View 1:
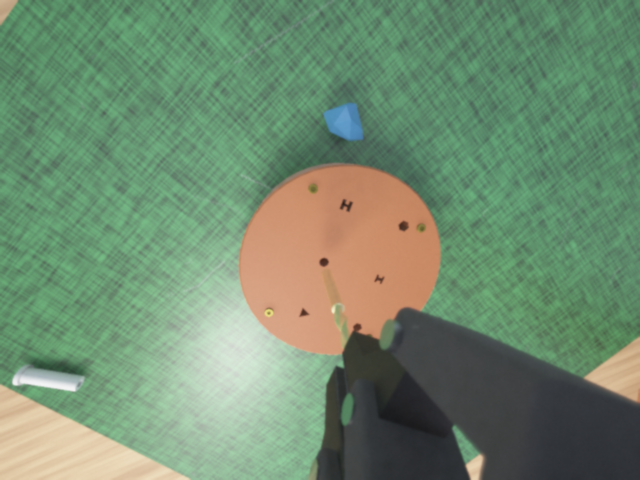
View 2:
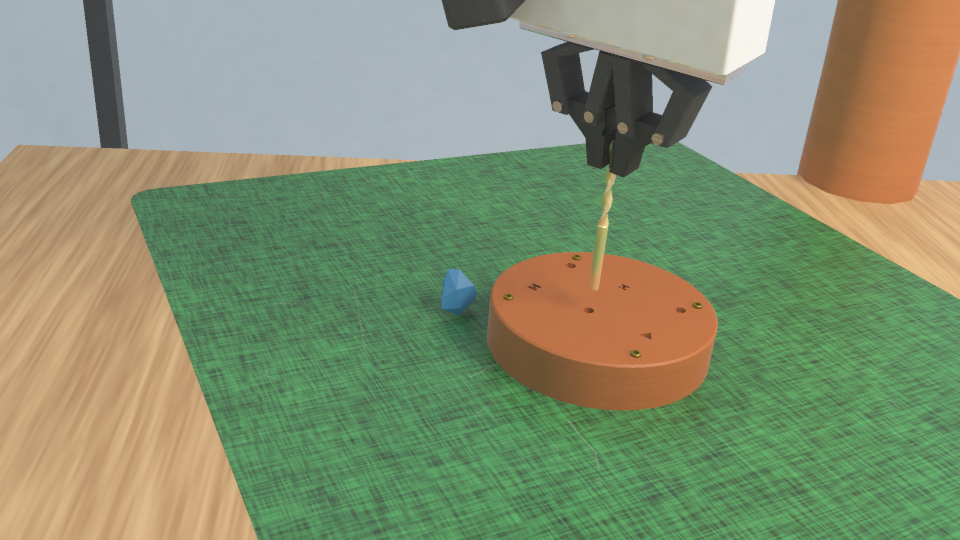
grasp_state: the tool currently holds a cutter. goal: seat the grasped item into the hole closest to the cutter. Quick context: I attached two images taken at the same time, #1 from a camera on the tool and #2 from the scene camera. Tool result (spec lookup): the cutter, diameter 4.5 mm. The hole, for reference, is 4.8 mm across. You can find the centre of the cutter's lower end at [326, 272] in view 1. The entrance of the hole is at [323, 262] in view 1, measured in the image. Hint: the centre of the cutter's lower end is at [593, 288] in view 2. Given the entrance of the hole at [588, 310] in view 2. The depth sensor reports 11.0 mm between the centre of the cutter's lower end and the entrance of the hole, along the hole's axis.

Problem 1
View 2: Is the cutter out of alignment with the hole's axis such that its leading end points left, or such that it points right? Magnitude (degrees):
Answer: 0°

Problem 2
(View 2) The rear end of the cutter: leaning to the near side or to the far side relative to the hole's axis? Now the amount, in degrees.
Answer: 0°
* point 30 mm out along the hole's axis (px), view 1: [333, 291]
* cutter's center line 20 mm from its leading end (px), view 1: [333, 294]
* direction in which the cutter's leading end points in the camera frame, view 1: [-0.11, -0.30, 0.95]
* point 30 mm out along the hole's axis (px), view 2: [597, 248]
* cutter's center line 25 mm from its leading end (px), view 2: [601, 236]
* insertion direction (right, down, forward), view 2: [-0.07, 0.88, 0.46]
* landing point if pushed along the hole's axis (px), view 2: [589, 310]
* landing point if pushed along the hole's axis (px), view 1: [323, 263]
